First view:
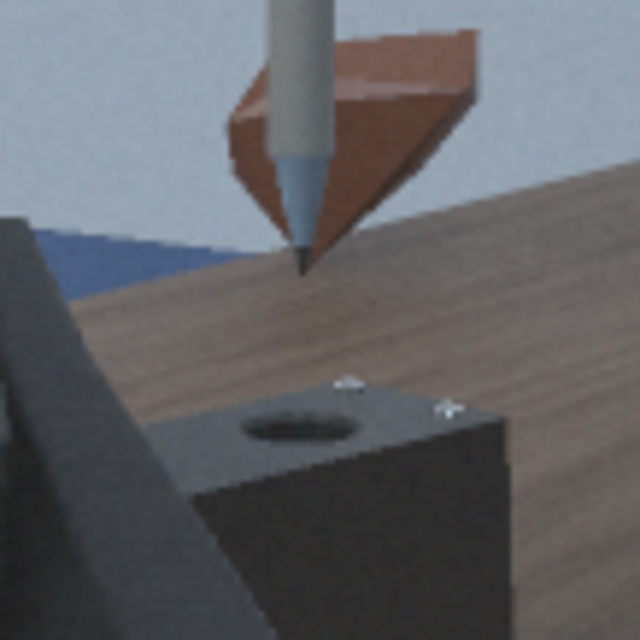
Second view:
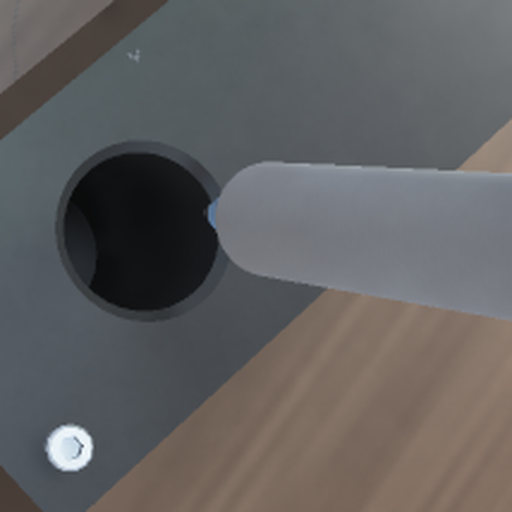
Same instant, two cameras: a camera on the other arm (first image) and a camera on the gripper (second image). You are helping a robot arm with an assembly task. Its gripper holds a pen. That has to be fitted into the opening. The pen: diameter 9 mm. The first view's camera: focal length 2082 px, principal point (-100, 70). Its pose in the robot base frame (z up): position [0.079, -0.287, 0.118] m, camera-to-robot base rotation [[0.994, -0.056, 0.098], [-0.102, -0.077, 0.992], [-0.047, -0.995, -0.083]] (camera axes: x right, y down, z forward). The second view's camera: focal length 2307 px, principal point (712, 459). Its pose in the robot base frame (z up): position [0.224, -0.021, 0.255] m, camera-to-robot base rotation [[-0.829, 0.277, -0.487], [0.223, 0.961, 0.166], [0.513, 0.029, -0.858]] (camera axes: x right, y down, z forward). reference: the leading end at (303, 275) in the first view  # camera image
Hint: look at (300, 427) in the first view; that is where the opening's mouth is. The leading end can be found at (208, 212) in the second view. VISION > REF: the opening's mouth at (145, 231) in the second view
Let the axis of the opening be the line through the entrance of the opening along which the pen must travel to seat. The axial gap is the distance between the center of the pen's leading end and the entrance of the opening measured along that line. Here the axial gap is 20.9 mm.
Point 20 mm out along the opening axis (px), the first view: (295, 281)
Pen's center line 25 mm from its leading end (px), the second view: (308, 223)
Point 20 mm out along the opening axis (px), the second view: (216, 218)
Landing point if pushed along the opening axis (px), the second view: (135, 226)
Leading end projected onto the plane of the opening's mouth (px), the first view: (308, 428)

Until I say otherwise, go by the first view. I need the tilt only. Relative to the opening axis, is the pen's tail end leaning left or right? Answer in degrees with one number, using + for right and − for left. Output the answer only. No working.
1

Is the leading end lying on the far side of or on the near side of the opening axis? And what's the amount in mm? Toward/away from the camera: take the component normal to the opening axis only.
Near side, 0.4 mm

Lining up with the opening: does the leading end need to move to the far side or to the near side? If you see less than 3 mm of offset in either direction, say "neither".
neither

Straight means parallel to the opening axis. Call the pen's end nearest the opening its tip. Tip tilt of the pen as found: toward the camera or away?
As found, the tip is tilted 6° toward the camera.

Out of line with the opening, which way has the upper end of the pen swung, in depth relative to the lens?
Away from the lens

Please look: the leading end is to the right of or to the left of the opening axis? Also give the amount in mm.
Right, 1.0 mm

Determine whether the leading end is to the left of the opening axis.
No

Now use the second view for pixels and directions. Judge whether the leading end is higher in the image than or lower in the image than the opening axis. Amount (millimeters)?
Higher, 0.6 mm

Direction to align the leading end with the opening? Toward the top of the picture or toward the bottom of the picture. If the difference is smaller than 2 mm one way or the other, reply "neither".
neither

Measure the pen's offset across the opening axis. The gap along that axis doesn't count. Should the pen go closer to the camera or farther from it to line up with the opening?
Farther

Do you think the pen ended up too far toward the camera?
Yes
